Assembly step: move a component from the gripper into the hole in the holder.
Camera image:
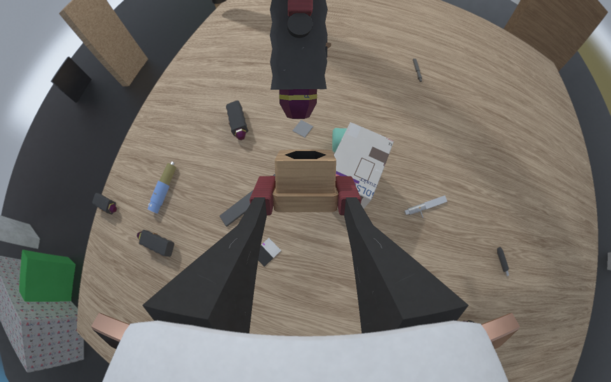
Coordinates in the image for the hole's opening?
[305, 154]
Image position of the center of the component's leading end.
[298, 117]
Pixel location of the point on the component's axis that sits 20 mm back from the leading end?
[298, 75]
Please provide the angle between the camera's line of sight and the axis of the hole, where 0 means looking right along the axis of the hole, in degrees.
77
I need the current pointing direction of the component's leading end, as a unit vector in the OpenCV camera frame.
[0.00, 0.89, 0.46]
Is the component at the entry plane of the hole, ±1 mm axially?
no
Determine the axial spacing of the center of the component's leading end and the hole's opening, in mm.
17.5
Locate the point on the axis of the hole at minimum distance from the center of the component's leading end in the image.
[305, 117]
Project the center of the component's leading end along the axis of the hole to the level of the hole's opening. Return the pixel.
[298, 153]
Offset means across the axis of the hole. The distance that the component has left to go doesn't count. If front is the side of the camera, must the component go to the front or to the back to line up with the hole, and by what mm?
To the front, 3.8 mm.
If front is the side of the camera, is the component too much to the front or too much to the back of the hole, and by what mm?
Too much to the back, 3.8 mm.
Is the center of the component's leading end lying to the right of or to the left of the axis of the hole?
left
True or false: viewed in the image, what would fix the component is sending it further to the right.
True
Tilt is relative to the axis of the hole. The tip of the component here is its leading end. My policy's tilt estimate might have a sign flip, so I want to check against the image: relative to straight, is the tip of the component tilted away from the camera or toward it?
The tip is tilted away from the camera.
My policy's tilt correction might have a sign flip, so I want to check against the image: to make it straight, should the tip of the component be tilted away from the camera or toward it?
The tip should be tilted toward the camera.
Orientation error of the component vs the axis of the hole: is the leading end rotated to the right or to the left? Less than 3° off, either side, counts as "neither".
neither
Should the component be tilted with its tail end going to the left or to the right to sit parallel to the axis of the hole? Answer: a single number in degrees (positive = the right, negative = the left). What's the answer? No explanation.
0
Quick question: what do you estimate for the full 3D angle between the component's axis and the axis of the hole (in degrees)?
6
